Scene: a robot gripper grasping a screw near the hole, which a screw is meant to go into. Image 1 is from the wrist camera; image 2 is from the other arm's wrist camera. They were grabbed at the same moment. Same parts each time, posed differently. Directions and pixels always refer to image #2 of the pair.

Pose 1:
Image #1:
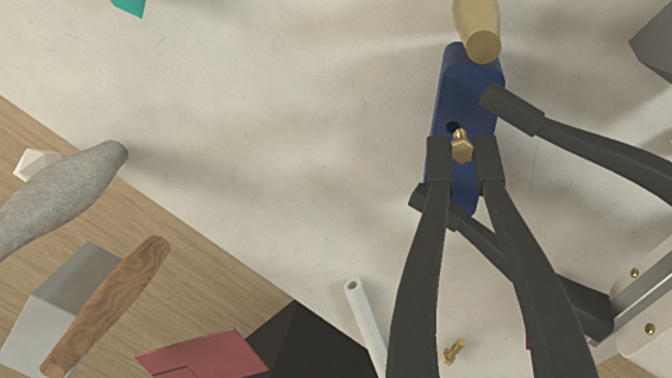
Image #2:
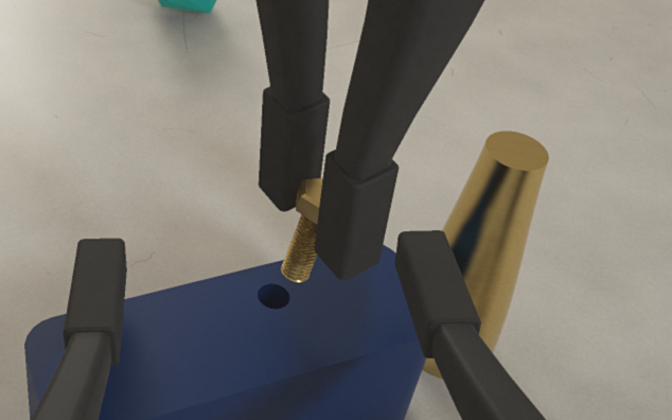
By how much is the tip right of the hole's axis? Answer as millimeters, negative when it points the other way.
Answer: 3
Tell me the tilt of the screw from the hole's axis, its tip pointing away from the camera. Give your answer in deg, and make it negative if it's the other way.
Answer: -6
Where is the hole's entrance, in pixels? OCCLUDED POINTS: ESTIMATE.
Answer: (273, 296)

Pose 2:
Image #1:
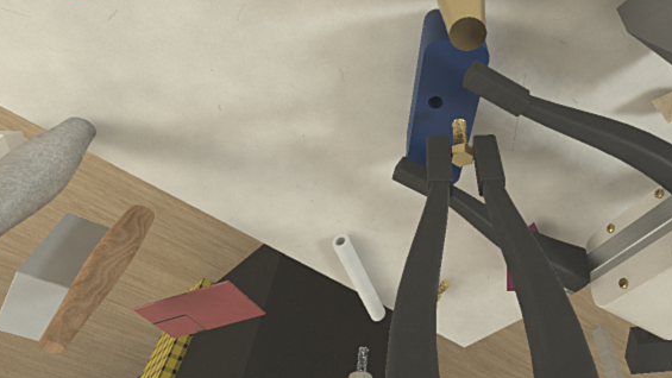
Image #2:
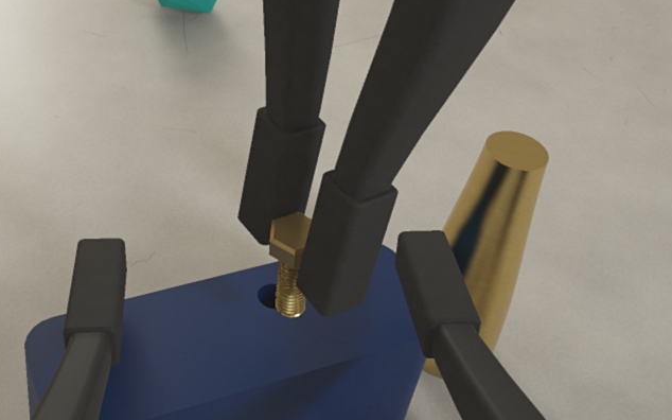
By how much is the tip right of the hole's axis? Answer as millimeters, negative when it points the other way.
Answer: 4
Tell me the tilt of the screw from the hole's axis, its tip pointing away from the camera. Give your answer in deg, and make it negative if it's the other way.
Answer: 3
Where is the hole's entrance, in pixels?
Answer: (273, 296)

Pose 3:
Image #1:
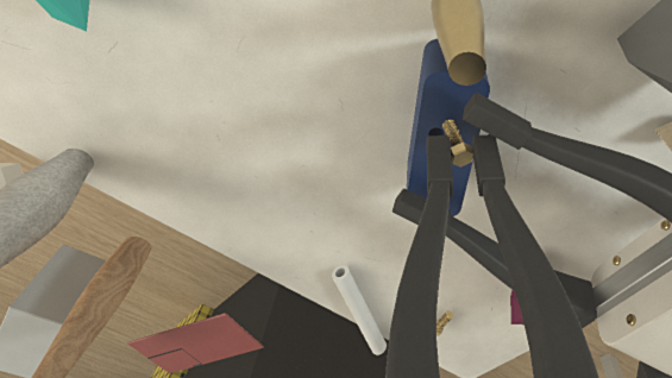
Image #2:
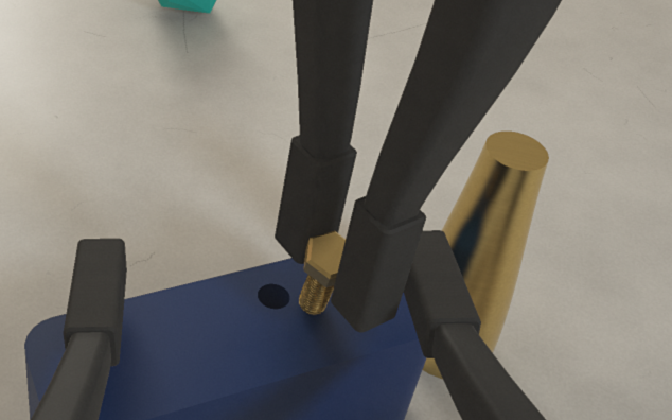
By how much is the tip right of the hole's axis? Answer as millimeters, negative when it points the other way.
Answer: 8
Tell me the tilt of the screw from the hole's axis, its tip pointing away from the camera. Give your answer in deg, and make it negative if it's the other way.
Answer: 15
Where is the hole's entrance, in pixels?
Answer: (273, 296)
